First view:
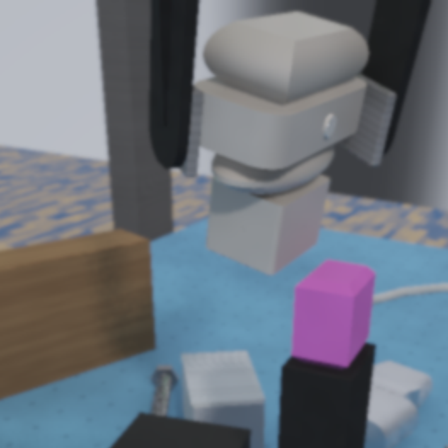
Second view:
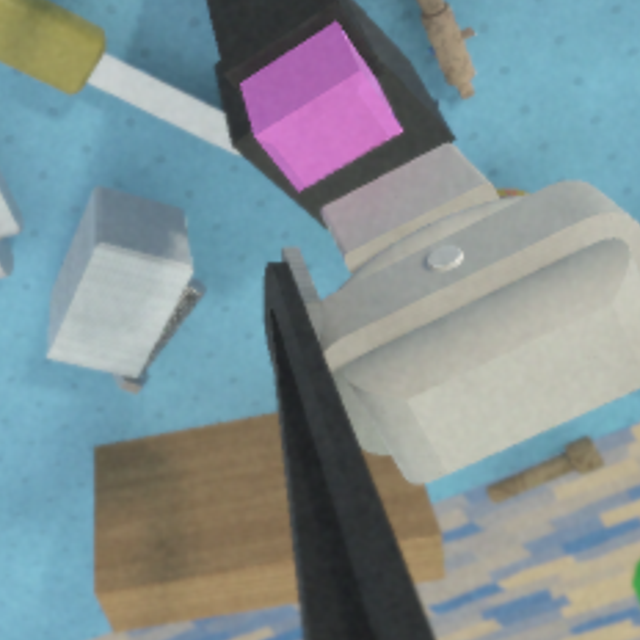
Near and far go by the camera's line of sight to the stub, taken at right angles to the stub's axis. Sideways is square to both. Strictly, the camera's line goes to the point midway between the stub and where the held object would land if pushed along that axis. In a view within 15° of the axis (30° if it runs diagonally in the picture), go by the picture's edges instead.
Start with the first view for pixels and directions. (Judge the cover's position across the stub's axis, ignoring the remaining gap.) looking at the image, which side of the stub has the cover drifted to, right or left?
left

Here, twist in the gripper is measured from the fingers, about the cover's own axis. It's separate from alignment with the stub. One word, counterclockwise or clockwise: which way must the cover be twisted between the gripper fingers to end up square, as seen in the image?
clockwise

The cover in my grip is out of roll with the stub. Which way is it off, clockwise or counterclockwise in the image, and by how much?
Clockwise, by 7°.

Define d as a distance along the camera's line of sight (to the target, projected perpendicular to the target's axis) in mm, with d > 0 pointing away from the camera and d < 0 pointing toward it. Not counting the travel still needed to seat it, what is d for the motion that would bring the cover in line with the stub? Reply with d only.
-3.2

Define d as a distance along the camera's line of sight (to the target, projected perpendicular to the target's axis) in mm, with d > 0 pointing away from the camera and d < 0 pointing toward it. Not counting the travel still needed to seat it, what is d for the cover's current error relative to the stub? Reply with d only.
3.2

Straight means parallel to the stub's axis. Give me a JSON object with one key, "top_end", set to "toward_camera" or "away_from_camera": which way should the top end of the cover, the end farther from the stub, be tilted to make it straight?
{"top_end": "away_from_camera"}

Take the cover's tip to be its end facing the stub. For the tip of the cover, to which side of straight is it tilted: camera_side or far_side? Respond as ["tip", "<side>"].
["tip", "far_side"]

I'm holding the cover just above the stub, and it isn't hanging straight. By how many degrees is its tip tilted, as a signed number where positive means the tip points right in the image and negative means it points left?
-7°

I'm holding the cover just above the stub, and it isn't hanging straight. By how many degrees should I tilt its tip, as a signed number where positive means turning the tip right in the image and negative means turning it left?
7°

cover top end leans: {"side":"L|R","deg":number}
{"side":"R","deg":7}
